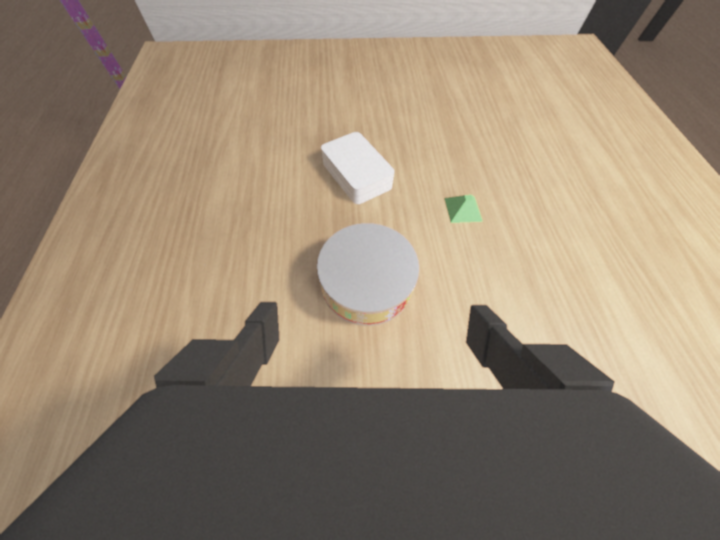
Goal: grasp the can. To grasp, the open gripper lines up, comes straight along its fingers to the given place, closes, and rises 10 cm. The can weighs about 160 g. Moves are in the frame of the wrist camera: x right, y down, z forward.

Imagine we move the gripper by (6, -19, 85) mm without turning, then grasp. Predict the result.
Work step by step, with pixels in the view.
Open fingertips: (313, 280) and (438, 282)
Their height above the table: 28 mm
Way in: clear.
The fingers overlap it by 21 mm from their tips.
Width at the pads: 83 mm
Once gripped, the pads press on it about 15° from head-on.
Weight: about 160 g
Center of mass: (367, 273)
The pads can hold that.
Answer: It's held firmly, and lifts cleanly.
